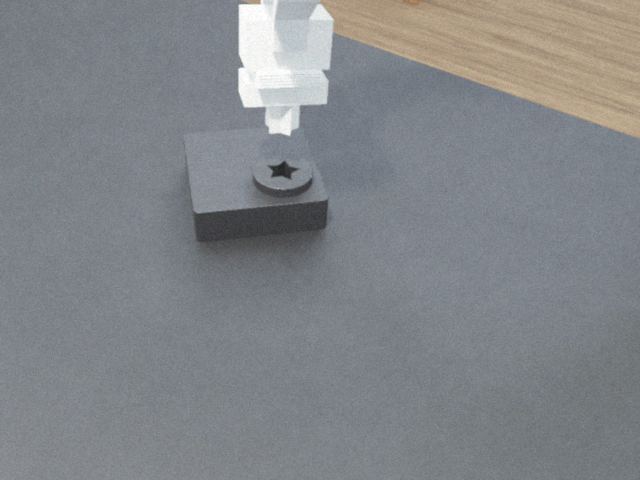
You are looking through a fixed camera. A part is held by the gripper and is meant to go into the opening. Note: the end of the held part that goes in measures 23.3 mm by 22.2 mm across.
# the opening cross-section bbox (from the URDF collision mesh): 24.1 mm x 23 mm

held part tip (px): (281, 128)
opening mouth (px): (282, 170)
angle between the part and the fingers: 0°
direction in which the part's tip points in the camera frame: [-0.07, 0.82, 0.57]
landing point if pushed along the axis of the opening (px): (280, 163)
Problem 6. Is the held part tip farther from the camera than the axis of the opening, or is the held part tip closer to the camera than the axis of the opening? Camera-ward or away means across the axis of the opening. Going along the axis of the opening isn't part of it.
farther
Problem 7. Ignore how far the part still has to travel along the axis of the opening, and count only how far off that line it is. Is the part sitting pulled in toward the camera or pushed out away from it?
Pushed out away from the camera, 9 mm.
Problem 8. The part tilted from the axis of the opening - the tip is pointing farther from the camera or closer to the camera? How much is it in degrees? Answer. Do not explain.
7° closer
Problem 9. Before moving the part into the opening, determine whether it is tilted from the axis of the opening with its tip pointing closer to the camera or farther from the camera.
closer
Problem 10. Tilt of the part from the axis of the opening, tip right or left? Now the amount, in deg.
1° left
